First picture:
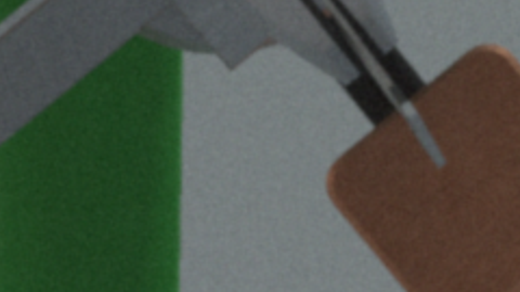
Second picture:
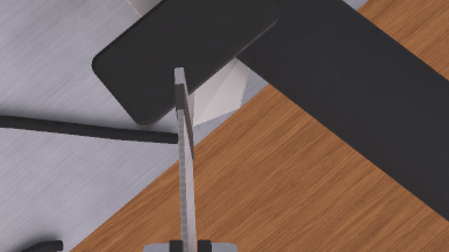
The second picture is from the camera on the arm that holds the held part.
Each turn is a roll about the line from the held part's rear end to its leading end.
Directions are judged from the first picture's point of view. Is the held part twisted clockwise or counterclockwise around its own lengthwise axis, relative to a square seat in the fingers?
clockwise

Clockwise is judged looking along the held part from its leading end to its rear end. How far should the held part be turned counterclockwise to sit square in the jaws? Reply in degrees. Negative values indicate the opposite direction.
+8

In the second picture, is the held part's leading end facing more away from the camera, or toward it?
away

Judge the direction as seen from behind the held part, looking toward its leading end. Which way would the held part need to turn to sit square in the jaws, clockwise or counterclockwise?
clockwise
